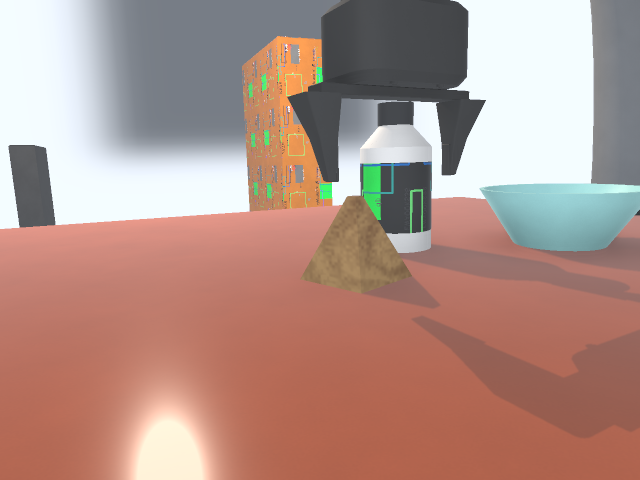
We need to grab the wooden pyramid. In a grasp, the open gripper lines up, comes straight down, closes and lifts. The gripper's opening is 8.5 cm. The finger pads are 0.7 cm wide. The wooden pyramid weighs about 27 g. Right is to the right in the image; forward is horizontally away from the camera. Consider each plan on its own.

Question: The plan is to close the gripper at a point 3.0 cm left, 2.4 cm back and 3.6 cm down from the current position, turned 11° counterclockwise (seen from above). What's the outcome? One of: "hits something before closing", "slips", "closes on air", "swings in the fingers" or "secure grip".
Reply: secure grip

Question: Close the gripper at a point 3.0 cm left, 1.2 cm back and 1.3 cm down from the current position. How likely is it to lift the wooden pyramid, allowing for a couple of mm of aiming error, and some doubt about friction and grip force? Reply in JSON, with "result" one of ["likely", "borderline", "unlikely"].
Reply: {"result": "borderline"}

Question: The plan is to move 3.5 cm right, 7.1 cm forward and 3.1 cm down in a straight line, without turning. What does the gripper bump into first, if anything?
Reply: The bottle

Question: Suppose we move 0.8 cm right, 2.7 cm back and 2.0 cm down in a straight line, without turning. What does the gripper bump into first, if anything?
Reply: Nothing

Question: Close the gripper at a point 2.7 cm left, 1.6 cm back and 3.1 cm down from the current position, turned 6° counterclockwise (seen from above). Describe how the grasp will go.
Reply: It's held firmly, and lifts cleanly.

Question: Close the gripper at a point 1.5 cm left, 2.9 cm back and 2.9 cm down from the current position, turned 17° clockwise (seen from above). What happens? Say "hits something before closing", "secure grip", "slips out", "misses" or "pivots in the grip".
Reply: slips out

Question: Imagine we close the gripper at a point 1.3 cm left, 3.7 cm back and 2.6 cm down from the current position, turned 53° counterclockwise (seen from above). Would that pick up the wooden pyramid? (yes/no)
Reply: no

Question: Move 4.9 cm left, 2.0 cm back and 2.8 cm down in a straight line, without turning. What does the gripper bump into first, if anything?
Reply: Nothing

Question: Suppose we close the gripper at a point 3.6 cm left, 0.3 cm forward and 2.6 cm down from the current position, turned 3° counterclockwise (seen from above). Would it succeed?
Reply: No.

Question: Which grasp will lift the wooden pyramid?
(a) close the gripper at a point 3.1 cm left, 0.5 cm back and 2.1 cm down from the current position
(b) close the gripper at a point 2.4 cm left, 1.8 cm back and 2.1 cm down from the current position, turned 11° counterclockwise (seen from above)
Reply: (b)
